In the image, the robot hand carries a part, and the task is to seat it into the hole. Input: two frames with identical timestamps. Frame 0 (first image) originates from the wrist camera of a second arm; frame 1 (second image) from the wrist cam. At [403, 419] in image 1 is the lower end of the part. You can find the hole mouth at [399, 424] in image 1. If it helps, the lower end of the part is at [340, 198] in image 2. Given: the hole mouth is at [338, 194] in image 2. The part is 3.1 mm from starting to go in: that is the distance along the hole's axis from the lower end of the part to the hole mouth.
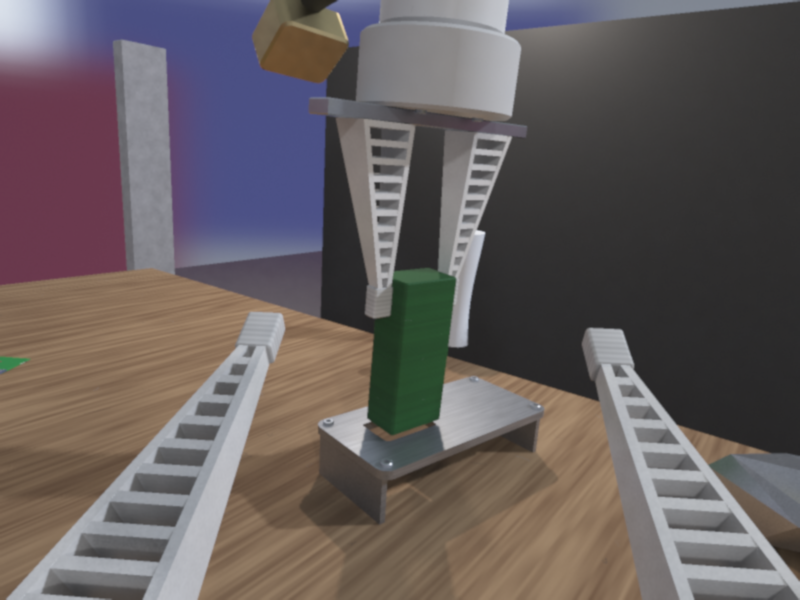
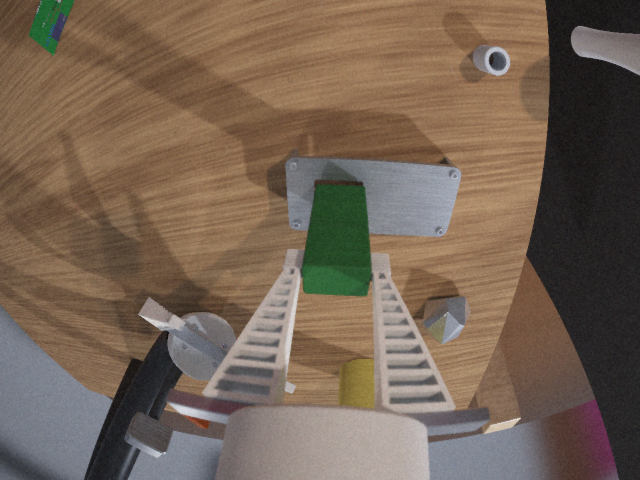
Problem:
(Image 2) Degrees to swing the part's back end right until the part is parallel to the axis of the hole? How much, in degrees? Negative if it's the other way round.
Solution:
0
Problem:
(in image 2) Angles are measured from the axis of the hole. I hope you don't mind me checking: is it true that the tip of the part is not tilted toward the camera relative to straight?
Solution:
No
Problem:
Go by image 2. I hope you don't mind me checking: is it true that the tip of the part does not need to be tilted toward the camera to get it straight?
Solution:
Yes
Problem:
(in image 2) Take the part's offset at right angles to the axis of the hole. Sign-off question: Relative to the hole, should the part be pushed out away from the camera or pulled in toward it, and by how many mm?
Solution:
In toward the camera, 1.1 mm
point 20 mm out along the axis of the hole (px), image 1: [402, 388]
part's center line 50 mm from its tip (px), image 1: [412, 327]
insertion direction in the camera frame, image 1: [-0.06, 0.97, 0.24]
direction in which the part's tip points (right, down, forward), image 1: [-0.09, 0.96, 0.28]
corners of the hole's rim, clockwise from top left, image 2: [313, 179], [363, 181], [361, 208], [314, 206]
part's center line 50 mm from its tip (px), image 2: [337, 246]
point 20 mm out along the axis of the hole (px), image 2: [337, 209]
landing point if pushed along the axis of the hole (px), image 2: [340, 195]
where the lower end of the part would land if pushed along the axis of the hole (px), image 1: [403, 424]
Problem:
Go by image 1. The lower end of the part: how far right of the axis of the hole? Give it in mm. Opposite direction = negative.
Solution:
1.7
